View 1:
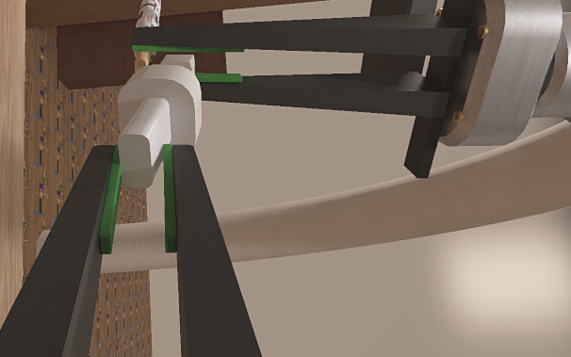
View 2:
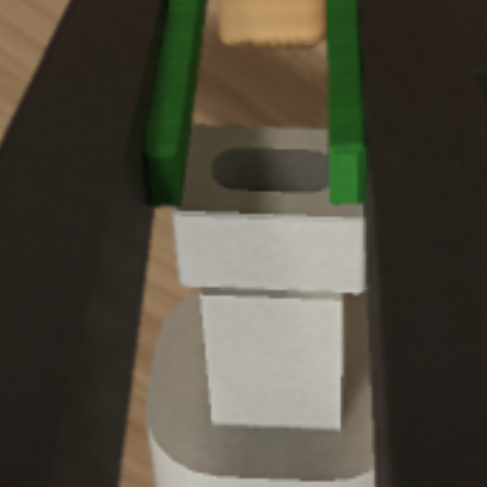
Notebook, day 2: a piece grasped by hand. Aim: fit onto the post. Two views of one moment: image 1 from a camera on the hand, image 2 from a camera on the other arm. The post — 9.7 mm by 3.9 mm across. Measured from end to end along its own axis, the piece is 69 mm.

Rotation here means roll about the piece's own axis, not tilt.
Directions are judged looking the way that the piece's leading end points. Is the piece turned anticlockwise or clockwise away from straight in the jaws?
anticlockwise
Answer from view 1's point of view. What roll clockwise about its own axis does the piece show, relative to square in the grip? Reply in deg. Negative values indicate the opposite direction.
-3
